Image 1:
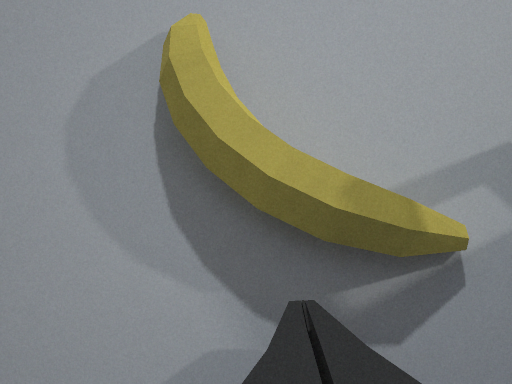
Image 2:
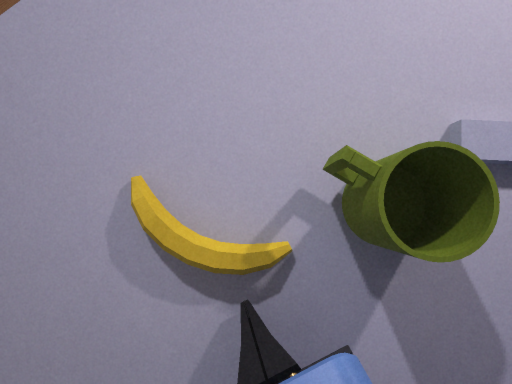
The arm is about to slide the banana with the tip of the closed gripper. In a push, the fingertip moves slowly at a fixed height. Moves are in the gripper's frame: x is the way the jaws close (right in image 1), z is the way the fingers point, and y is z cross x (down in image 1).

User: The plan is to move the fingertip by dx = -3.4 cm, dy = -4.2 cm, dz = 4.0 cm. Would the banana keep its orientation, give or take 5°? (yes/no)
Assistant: yes
